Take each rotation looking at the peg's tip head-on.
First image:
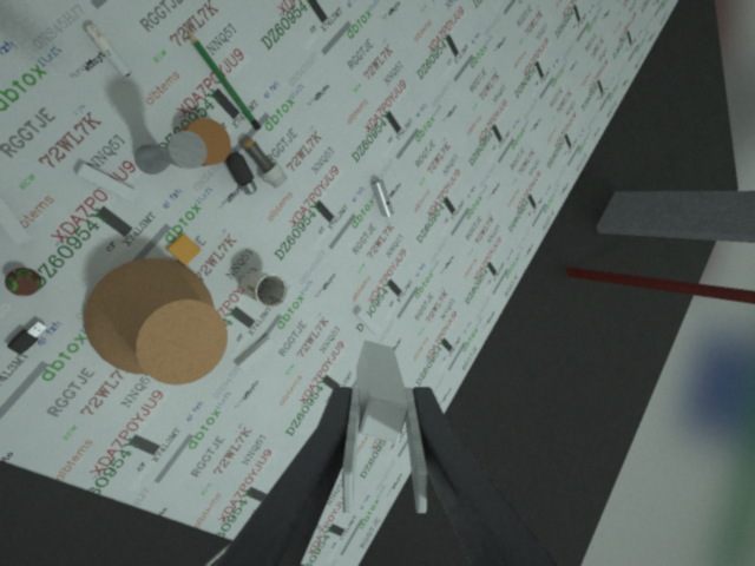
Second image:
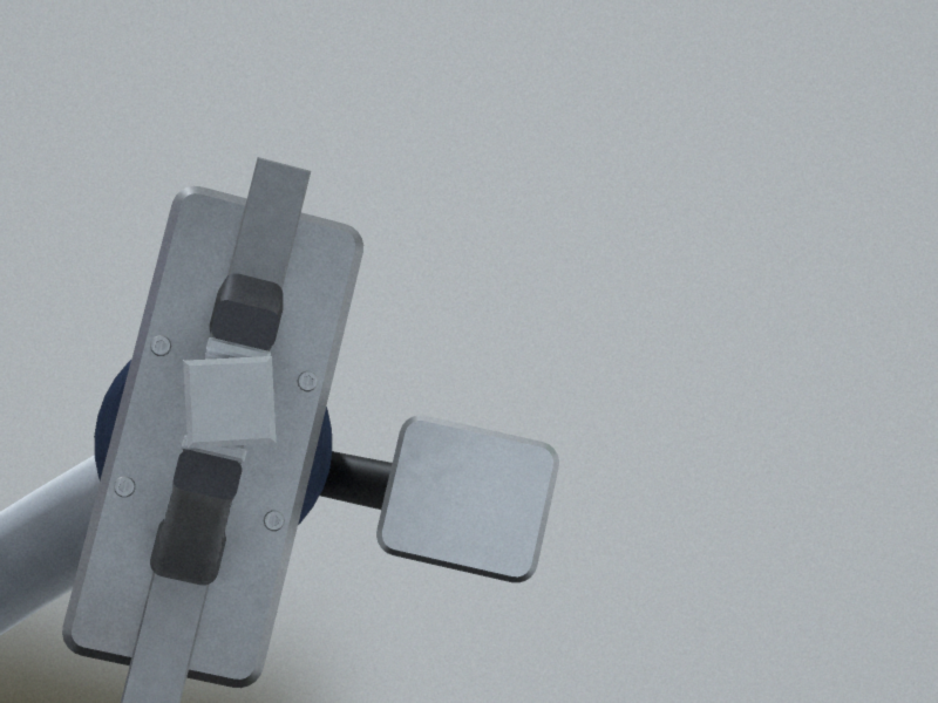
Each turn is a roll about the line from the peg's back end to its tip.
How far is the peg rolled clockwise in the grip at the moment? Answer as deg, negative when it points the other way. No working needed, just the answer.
-16.7
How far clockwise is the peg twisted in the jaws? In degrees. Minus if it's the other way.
-16.7
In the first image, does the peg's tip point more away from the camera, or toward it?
Away
